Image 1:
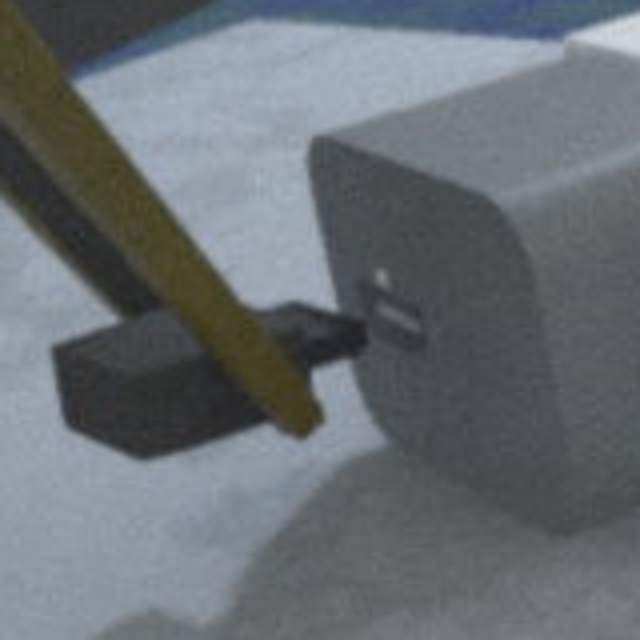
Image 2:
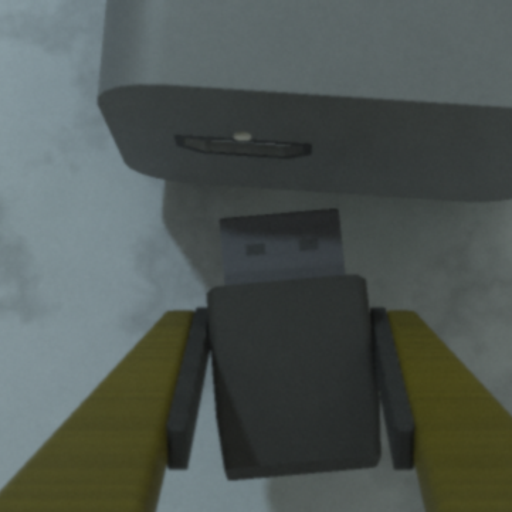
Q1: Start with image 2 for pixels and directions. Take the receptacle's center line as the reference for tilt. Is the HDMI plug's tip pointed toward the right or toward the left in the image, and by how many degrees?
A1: Toward the left, 9°

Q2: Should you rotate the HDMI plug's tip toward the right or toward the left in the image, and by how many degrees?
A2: Toward the right, 9°

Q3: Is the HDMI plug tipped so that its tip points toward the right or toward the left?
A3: Its tip points toward the left.

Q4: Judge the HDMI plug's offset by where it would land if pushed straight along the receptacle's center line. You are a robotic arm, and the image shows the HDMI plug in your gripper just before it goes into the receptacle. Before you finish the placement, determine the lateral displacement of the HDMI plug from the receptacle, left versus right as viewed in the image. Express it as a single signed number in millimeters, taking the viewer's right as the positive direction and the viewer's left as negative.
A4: +4.8 mm

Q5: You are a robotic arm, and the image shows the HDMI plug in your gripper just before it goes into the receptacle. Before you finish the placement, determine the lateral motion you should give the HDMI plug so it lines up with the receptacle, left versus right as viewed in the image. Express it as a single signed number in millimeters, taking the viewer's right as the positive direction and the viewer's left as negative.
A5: -4.8 mm

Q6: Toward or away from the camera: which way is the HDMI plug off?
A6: Toward the camera

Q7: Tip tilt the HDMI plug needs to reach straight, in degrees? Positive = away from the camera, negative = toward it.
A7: -7°
